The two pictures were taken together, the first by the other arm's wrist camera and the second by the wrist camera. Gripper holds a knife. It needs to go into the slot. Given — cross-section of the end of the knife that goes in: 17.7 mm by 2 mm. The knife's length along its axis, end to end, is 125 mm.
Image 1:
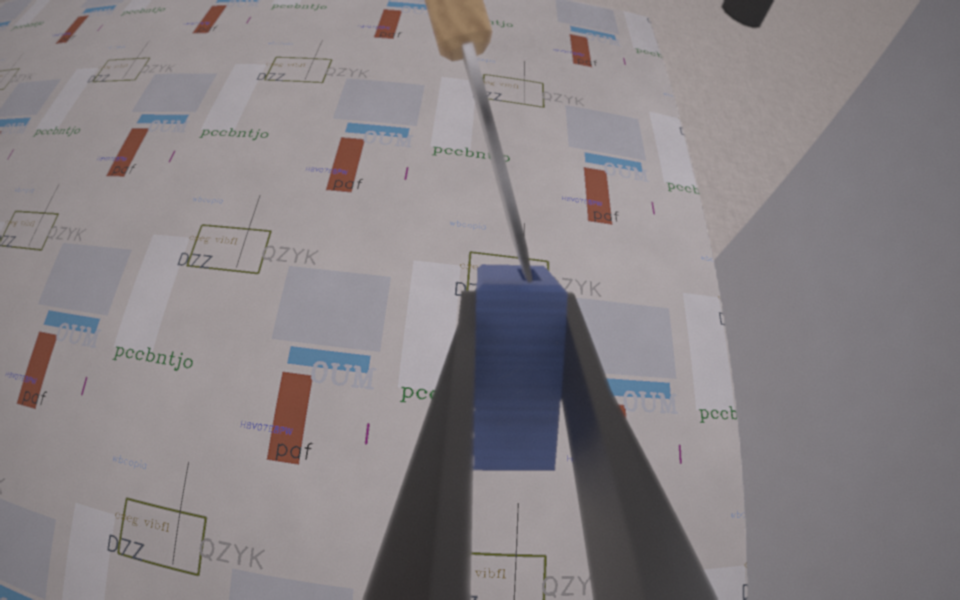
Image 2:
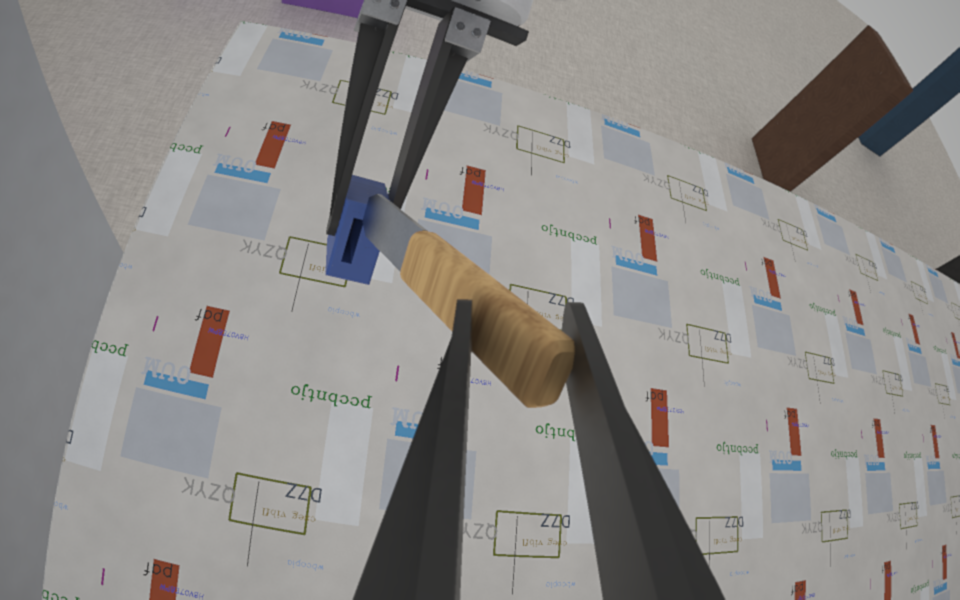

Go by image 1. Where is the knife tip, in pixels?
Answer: [527, 277]

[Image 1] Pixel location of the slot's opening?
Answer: [528, 274]

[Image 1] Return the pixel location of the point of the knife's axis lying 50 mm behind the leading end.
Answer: [468, 54]

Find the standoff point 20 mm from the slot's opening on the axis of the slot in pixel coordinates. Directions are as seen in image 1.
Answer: [531, 193]

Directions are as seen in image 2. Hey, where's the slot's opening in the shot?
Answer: [352, 241]

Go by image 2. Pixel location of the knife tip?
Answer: [366, 209]

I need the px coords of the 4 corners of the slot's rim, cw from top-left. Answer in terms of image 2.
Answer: [353, 217], [364, 220], [351, 264], [340, 261]

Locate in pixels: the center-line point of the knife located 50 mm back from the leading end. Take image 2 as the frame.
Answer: [417, 254]

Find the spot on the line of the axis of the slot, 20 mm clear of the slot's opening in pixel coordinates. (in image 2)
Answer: [353, 260]

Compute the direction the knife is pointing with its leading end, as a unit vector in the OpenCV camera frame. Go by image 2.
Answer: [-0.51, -0.44, 0.74]

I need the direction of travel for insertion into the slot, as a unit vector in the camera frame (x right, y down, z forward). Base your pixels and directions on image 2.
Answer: [-0.24, -0.46, 0.85]

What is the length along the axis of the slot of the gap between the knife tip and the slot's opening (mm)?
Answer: 1.7 mm

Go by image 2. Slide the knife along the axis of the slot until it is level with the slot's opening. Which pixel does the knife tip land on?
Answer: [366, 208]

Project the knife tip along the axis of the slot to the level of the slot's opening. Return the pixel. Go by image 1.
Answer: [527, 284]

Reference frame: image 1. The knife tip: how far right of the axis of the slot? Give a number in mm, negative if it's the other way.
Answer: -0.2

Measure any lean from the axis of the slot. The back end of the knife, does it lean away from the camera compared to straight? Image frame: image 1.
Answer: No

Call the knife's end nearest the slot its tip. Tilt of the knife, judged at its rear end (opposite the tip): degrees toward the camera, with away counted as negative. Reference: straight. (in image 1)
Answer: 6°

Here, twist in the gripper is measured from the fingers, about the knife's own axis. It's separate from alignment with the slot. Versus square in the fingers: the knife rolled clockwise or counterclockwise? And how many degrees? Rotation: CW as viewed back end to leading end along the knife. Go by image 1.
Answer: clockwise, 20°

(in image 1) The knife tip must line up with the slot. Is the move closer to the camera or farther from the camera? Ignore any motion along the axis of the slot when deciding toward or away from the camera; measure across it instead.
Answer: farther

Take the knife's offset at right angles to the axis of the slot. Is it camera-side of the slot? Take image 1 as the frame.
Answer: Yes.

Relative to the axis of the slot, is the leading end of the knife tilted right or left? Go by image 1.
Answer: right

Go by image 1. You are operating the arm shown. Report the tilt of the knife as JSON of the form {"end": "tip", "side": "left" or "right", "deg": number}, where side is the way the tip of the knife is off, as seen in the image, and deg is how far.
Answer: {"end": "tip", "side": "right", "deg": 16}

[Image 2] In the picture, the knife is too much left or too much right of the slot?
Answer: Too much right

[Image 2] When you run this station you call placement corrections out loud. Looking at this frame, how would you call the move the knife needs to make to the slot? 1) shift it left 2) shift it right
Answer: 1
